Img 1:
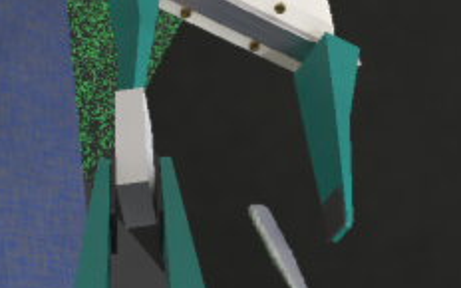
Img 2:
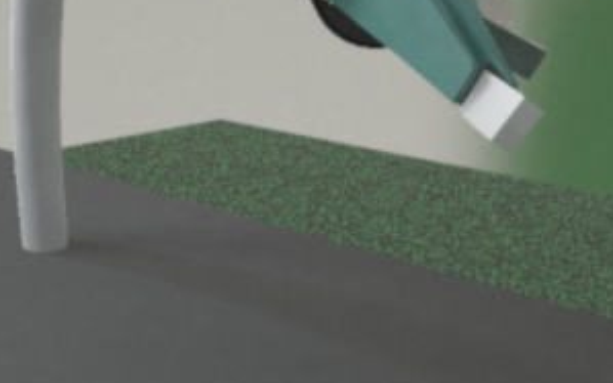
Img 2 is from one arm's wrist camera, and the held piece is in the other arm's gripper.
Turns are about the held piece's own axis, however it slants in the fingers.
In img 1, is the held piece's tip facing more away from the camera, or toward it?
Away
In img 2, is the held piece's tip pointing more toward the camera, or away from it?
Toward
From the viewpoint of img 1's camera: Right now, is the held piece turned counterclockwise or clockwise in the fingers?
Counterclockwise
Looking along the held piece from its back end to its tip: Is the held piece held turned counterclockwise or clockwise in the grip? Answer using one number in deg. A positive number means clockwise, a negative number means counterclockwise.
-8
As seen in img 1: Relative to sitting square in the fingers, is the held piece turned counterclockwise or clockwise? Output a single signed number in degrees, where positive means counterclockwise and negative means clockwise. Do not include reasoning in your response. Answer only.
8
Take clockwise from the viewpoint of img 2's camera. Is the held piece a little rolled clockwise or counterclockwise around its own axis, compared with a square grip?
Clockwise
